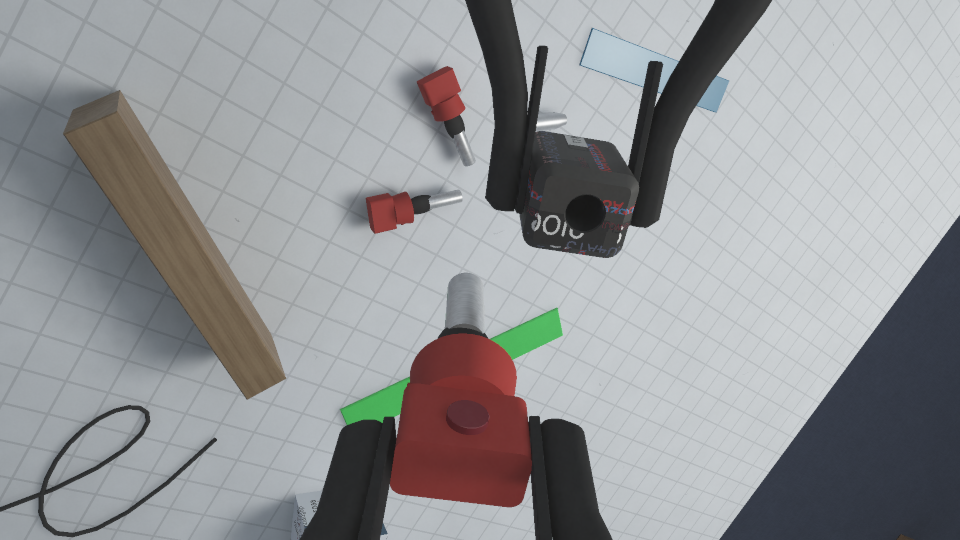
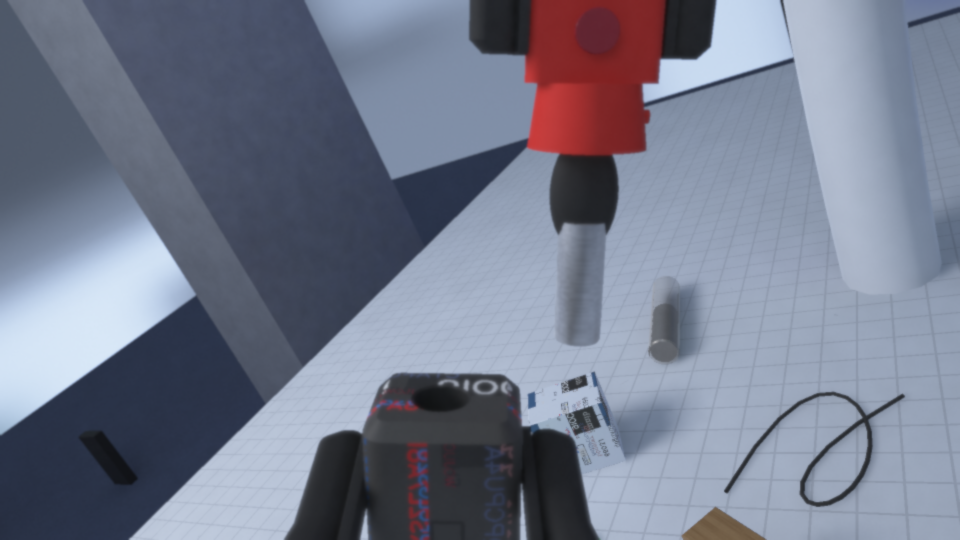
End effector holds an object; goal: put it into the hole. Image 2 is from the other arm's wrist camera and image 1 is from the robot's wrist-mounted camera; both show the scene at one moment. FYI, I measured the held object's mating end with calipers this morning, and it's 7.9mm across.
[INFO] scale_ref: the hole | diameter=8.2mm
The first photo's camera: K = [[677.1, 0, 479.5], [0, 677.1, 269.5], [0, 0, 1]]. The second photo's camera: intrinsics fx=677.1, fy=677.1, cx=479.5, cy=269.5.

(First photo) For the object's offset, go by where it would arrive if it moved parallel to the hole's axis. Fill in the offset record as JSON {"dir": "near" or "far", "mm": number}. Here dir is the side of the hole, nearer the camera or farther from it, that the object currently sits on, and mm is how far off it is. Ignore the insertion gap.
{"dir": "far", "mm": 12.5}

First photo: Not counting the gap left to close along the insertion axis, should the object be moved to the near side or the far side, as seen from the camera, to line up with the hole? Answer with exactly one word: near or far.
near

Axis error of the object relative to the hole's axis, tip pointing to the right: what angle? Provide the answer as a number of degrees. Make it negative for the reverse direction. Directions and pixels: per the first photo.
0

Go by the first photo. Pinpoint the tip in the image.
[465, 287]

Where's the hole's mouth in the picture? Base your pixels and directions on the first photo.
[584, 213]

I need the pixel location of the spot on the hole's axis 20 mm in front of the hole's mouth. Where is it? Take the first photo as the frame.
[601, 256]

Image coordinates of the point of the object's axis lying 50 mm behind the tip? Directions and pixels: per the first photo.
[461, 446]

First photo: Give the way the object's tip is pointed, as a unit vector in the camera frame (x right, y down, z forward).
[-0.01, -0.47, 0.89]

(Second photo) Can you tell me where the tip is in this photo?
[576, 338]

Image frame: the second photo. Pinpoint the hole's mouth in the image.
[441, 397]

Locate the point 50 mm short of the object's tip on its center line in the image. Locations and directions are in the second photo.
[591, 34]

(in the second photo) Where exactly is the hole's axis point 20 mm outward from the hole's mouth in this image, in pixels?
[438, 266]

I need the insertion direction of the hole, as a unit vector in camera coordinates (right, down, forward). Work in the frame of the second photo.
[0.00, 0.96, 0.28]

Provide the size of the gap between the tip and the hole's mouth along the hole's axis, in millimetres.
1.0 mm

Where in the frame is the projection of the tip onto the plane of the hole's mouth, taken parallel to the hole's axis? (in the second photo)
[576, 343]

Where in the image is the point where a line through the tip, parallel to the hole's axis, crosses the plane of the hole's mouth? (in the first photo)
[465, 285]
